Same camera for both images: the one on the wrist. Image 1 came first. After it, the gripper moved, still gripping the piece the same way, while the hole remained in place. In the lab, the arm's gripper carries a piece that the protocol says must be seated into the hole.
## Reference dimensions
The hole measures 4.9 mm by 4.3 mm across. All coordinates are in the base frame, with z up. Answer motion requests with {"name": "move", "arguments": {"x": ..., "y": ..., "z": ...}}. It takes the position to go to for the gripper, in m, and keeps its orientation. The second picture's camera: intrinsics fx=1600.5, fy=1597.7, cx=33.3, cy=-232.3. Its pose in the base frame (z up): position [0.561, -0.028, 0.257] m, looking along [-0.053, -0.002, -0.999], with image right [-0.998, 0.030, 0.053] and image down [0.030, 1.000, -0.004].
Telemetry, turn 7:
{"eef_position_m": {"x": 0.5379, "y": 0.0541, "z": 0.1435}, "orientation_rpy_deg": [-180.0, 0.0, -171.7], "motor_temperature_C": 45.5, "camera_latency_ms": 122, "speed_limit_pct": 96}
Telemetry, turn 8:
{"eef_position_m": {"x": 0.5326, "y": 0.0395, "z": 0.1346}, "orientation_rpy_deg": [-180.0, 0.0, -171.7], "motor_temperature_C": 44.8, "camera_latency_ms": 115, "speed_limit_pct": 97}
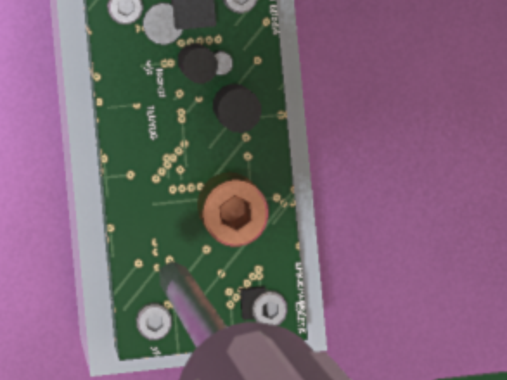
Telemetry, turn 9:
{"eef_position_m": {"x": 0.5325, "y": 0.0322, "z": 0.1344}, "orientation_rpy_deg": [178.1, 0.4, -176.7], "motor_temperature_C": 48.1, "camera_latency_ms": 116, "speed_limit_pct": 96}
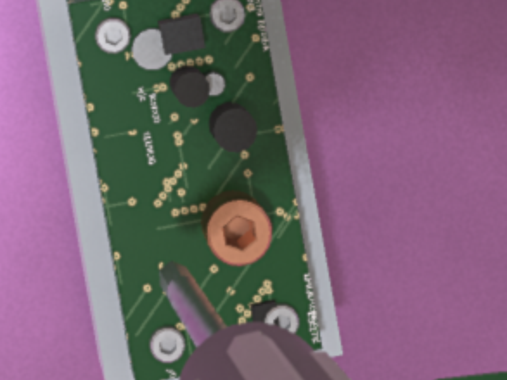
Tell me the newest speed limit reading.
96%
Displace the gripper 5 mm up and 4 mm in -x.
{"name": "move", "arguments": {"x": 0.5285, "y": 0.0322, "z": 0.1394}}
